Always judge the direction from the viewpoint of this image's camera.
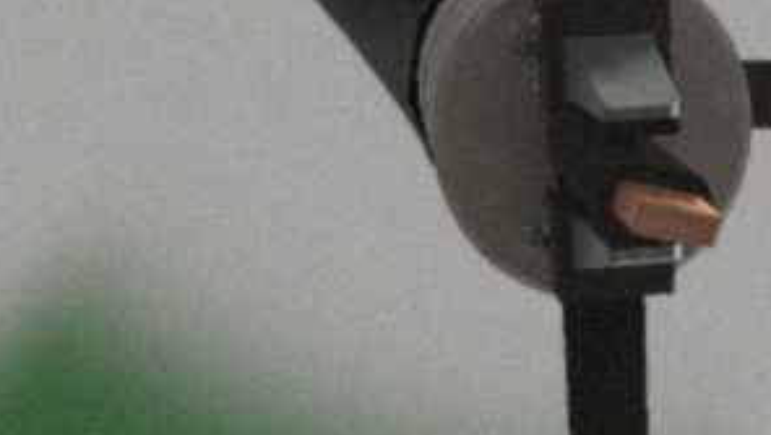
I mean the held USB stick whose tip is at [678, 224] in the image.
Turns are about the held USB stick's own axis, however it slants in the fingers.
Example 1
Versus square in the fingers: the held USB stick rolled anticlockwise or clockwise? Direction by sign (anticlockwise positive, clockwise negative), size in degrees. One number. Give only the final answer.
-16
